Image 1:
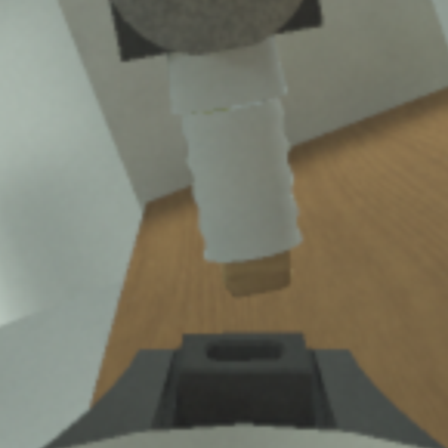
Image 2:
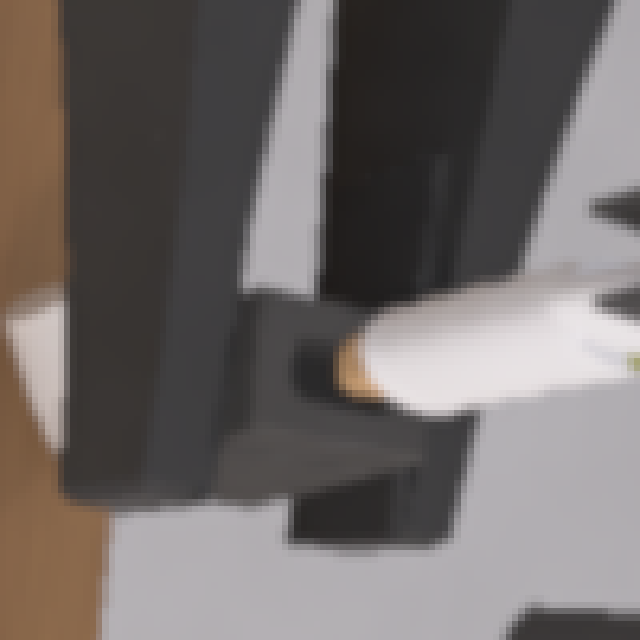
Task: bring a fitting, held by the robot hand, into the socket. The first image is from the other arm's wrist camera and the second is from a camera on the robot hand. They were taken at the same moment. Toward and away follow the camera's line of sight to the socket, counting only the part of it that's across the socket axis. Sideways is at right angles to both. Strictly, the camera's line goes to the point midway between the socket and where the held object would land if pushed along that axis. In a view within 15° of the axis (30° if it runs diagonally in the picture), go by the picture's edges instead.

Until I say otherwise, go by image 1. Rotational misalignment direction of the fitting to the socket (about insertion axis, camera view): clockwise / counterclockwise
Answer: counterclockwise
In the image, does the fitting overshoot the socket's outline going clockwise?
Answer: No.
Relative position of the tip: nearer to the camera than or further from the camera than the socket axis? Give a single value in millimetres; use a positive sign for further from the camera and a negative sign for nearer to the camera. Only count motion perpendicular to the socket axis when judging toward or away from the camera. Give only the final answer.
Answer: 1.7
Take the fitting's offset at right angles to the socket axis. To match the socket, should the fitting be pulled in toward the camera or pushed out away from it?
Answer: Pulled in
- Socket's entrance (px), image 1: (244, 350)
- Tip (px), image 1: (260, 288)
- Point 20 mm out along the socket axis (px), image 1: (244, 186)
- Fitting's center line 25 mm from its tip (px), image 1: (226, 78)
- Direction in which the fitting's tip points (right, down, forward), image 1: [0.15, 0.95, 0.27]
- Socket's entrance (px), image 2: (346, 373)
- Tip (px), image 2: (376, 371)
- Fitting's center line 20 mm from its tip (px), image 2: (594, 321)
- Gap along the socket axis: 7.2 mm
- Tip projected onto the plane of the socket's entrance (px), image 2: (323, 391)
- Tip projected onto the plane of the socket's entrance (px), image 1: (259, 344)
